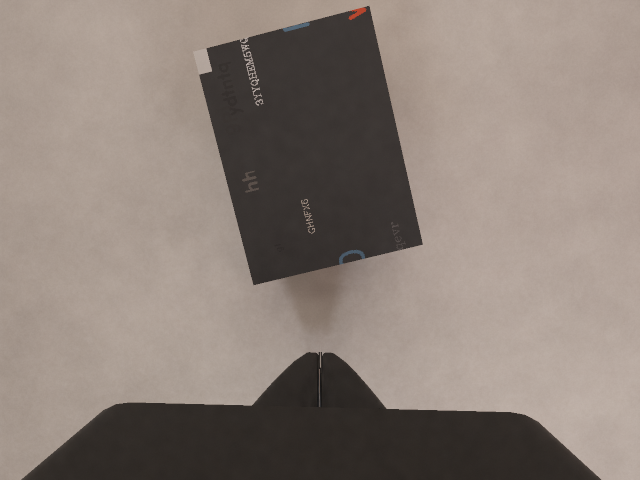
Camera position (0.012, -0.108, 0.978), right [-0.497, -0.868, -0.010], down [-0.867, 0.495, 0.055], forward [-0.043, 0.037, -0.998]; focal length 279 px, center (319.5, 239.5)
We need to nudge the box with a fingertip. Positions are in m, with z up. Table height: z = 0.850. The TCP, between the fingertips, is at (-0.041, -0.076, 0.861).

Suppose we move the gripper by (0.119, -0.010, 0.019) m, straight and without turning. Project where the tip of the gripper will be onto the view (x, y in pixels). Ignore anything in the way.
(171, 85)

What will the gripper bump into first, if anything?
The box
